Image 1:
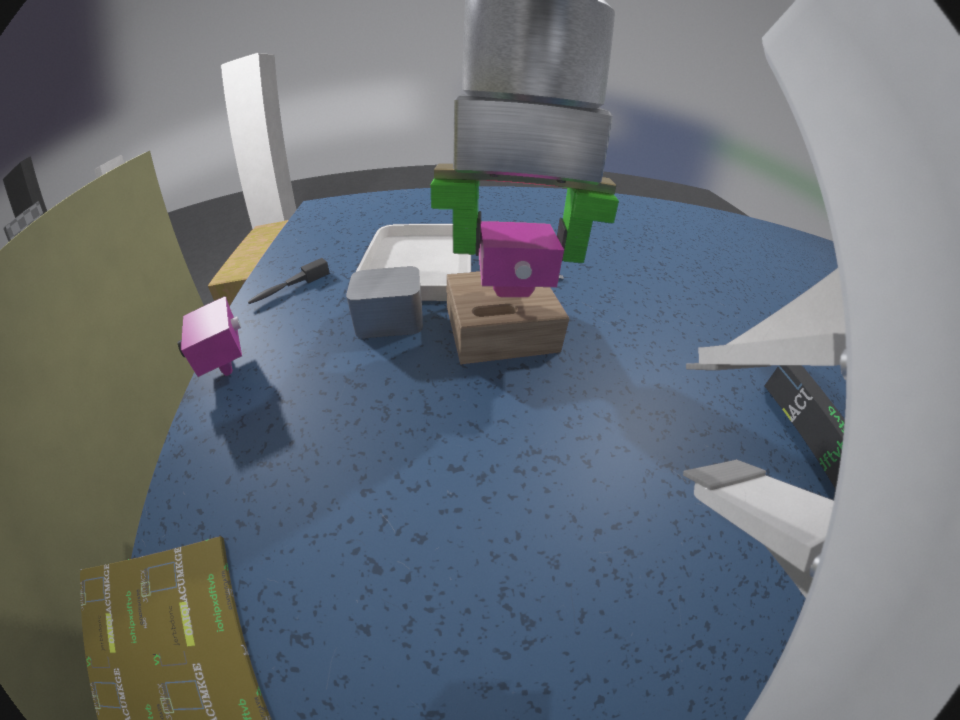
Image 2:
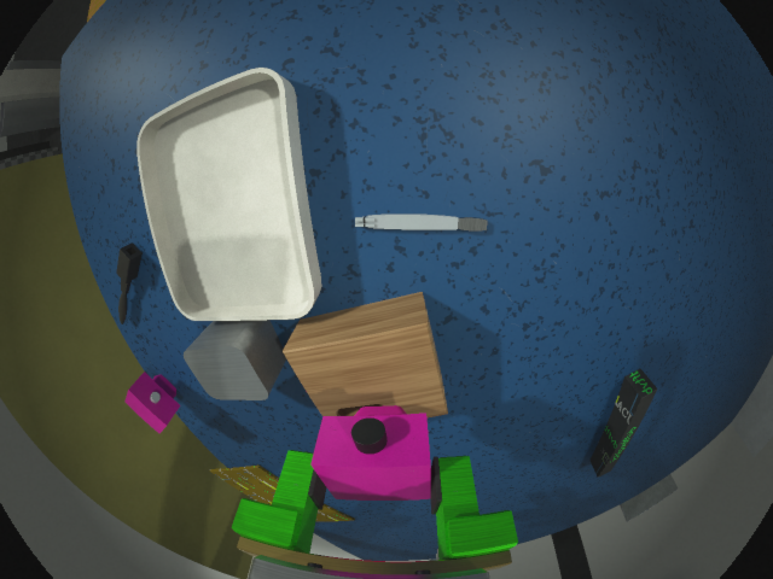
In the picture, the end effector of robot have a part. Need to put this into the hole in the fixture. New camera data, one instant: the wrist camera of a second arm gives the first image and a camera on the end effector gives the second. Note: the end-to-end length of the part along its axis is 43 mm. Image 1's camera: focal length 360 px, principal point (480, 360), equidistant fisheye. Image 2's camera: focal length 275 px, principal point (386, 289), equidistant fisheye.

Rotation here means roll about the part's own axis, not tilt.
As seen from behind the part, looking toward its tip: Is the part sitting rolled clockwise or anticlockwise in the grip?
Anticlockwise
